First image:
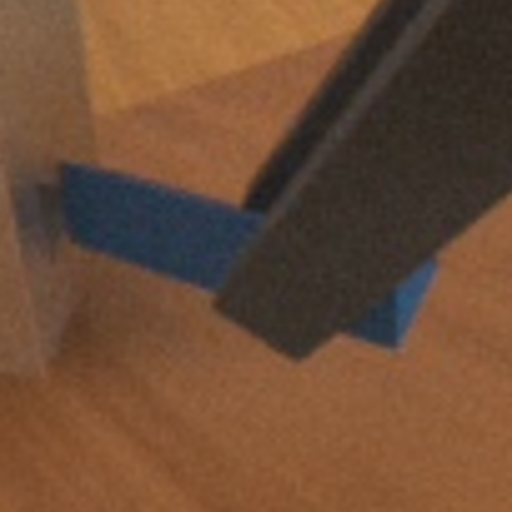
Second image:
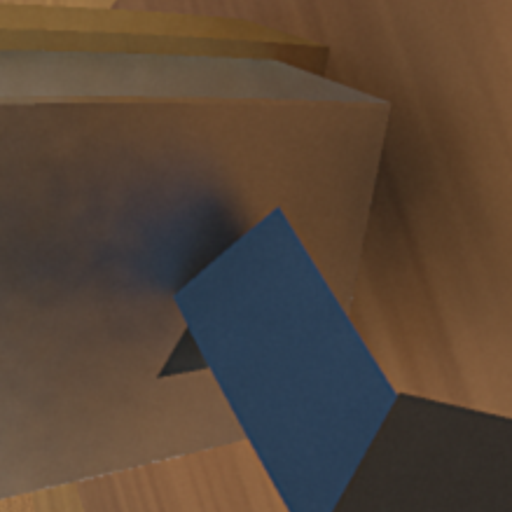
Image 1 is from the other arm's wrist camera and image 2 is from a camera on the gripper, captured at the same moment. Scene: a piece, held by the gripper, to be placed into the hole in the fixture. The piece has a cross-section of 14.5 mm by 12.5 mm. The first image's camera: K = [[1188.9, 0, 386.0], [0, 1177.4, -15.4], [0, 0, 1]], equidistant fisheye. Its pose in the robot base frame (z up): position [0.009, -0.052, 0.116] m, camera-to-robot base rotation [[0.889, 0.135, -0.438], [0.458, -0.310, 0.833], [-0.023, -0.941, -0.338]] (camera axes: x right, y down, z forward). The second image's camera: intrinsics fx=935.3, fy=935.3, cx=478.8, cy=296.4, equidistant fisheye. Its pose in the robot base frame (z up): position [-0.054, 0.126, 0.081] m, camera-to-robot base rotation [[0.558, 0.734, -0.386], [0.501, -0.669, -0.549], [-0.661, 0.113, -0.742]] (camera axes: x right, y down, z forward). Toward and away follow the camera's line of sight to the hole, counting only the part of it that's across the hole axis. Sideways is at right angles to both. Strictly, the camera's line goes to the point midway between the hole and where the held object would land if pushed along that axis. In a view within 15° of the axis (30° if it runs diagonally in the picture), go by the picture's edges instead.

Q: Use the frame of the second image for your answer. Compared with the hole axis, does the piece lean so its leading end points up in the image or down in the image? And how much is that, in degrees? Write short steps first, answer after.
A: Leading end at [246, 263]
20 mm back along its center line: [339, 421]
If it were straight, that would be at [371, 345]
The difference has a component of 80.7 px down in the image
At about 10.96 px/mm, that's 80.7 / 10.96 = 7.4 mm
Its back end leans asin(7.4 / 20) = 22° that way, so its leading end points up in the image
Answer: up, 22°

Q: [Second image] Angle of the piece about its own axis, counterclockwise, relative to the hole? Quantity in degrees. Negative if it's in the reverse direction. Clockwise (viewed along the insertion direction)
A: -1

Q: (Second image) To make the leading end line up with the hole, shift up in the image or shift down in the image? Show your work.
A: Leading end at [246, 263], hole at [220, 330]
Gap along the axis ≈ 2.0 mm
Pushed straight in, it lands at [235, 256]
Its miss has a component of 69.2 px up in the image
Scale that way ≈ 9.45 px/mm
Offset = 69.2 / 9.45 = 7.3 mm
Answer: down

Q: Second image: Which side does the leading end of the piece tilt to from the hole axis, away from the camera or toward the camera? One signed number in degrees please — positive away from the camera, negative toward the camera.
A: -16

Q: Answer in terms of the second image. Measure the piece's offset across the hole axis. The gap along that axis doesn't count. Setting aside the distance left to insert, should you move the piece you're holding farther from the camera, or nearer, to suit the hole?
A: Farther

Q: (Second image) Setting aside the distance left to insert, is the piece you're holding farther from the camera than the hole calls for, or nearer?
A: Nearer
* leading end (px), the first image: [81, 190]
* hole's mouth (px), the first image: [53, 214]
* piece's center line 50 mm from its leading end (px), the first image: [361, 276]
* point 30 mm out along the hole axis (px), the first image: [251, 219]
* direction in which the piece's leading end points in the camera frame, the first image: [-0.87, -0.14, 0.46]
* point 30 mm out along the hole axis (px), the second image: [408, 472]
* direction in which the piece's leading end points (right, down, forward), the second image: [-0.54, -0.75, 0.37]
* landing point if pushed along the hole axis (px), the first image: [69, 190]

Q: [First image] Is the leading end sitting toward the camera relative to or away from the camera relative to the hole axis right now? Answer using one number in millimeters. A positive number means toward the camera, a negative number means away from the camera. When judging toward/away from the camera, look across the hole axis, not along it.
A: -7.6

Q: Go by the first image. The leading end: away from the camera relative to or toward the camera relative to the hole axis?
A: away
